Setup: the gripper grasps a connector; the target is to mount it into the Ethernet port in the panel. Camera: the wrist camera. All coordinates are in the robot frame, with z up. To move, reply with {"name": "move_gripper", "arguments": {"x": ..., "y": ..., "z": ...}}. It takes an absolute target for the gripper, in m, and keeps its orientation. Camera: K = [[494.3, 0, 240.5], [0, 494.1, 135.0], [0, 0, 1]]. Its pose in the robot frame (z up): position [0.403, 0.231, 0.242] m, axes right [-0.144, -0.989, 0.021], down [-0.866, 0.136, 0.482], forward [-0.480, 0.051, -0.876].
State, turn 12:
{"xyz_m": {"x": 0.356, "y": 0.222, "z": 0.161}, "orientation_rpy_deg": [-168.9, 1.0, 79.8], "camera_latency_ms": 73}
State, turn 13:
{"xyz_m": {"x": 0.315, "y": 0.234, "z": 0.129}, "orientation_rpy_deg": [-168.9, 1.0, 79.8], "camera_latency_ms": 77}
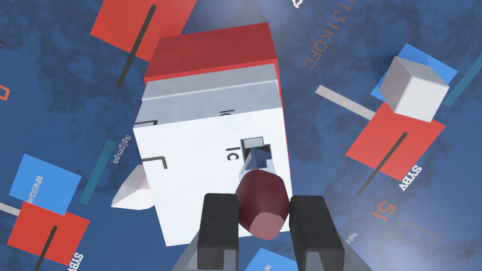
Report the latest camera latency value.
77 ms

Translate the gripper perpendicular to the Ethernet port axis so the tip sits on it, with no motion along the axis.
{"name": "move_gripper", "arguments": {"x": 0.313, "y": 0.234, "z": 0.129}}
